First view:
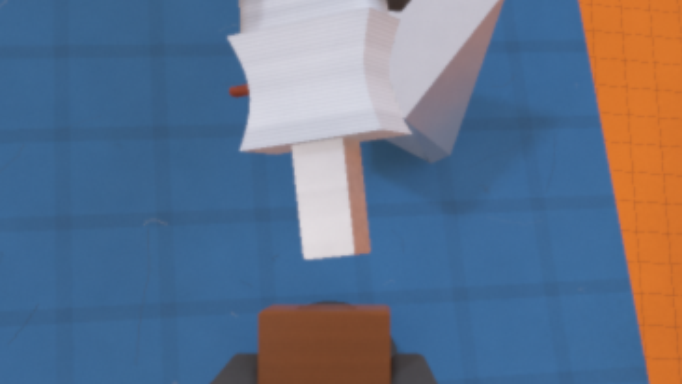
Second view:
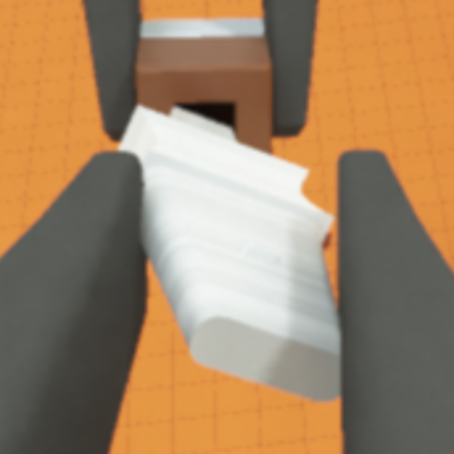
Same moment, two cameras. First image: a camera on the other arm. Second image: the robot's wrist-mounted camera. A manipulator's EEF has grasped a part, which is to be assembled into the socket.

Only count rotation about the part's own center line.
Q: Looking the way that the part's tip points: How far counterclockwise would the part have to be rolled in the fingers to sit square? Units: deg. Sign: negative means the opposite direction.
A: 25
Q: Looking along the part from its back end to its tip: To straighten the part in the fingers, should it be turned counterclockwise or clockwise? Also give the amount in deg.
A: Counterclockwise, 25°
